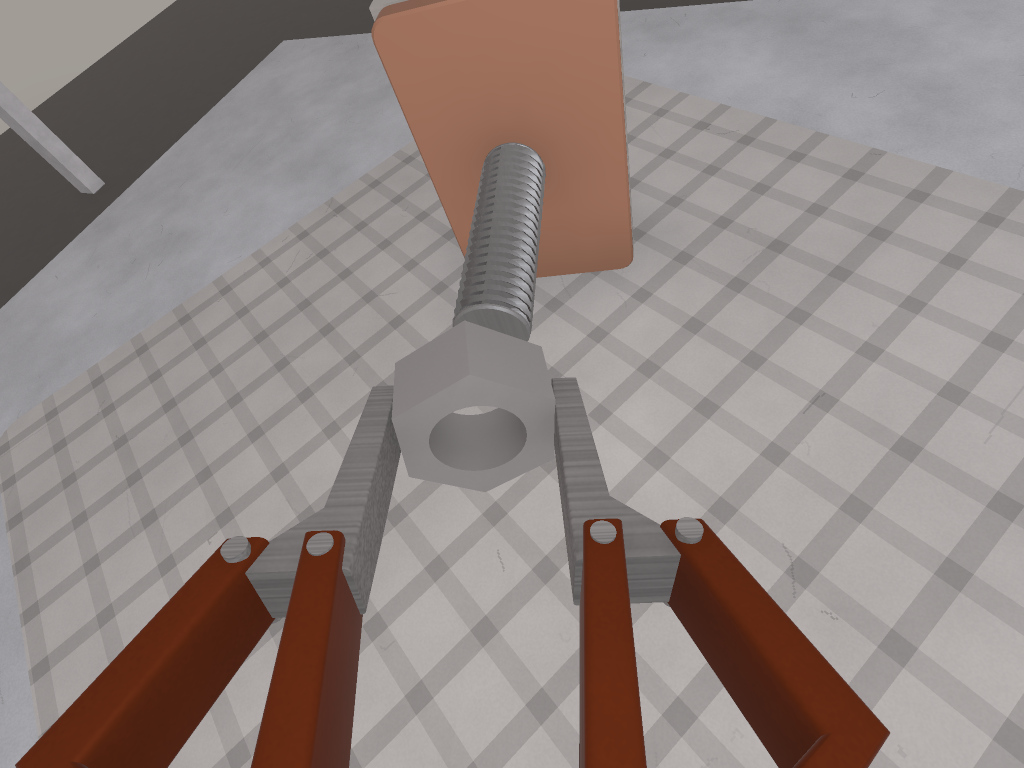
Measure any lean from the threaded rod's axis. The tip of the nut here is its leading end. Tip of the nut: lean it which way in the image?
Right

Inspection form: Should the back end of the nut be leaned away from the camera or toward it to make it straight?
The back end should be leaned 16.1° away from the camera.

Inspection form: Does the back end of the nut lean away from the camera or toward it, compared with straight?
The back end leans 16.1° toward the camera.

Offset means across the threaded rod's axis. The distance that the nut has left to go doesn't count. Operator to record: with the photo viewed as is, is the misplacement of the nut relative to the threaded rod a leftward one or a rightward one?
Leftward

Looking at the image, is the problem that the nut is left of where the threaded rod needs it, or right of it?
It's left of it.
